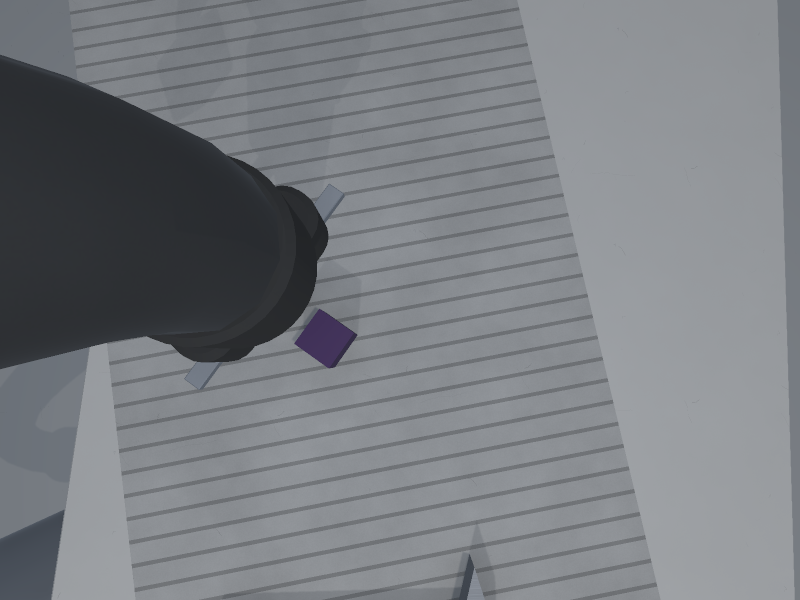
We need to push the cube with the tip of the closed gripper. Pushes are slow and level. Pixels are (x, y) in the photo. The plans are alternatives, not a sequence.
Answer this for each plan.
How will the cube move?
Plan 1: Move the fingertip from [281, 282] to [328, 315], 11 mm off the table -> It slides, and turns clockwise by about 10° (seen from above).
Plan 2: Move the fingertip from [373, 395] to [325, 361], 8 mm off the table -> It slides, and turns clockwise by about 15° (seen from above).
